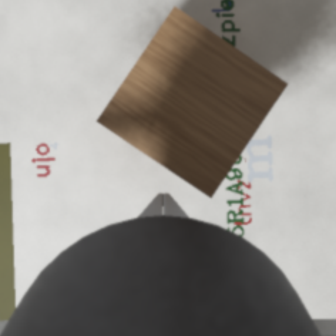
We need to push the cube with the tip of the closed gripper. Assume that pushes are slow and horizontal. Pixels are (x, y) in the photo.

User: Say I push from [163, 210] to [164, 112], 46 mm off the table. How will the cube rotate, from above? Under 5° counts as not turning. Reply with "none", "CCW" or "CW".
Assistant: CW

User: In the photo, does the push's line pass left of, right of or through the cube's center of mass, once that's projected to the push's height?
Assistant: Left of it

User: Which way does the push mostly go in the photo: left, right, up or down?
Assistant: up
